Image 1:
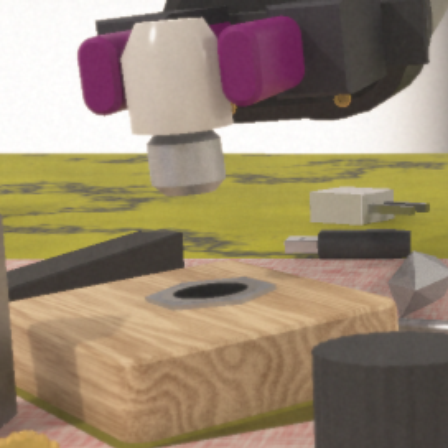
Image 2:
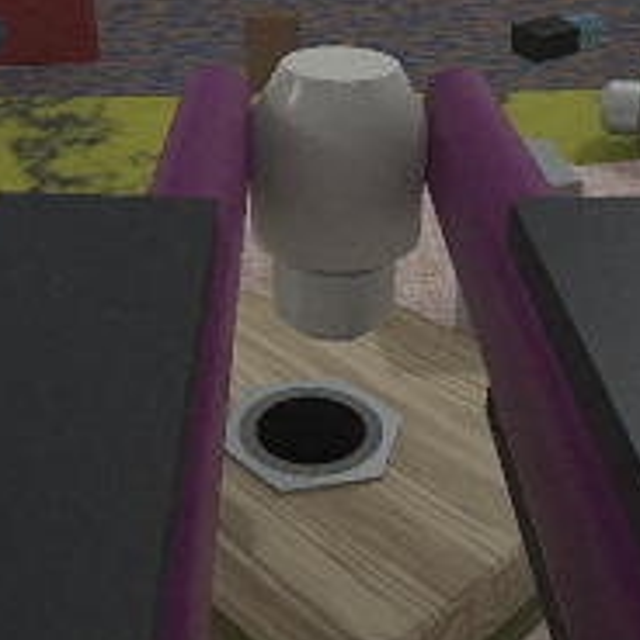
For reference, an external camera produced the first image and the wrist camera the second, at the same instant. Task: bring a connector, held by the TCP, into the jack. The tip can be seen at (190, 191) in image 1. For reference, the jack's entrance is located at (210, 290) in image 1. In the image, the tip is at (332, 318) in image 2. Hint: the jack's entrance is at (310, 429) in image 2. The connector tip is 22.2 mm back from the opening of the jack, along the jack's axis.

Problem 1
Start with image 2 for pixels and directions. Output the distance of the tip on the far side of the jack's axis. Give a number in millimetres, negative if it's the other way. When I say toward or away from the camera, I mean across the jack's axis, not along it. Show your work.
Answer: Image 2: tip at (332, 318), jack at (310, 429)
Image 1: tip at (190, 191), jack at (210, 290)
Let g be the gap along the axis, d the offset away from image 2's camera, and s the offset to the right in image 2
s ≈ 2.7 mm
In image 2 it looks 15.6 mm out along the axis: 0.77 g + 0.63 d - 0.01 s = 15.6
In image 1 it looks 22.4 mm out along the axis: 0.98 g - 0.18 d + 0.06 s = 22.4
Solving: g = 22.3 mm, d = -2.4 mm
Answer: -2.4
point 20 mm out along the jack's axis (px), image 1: (199, 202)
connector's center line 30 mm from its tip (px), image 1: (173, 54)
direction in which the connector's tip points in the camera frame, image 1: [0.08, 0.96, 0.28]
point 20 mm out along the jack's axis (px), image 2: (313, 321)
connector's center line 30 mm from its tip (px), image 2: (339, 117)
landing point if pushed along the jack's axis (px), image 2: (328, 439)
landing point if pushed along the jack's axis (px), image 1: (202, 288)
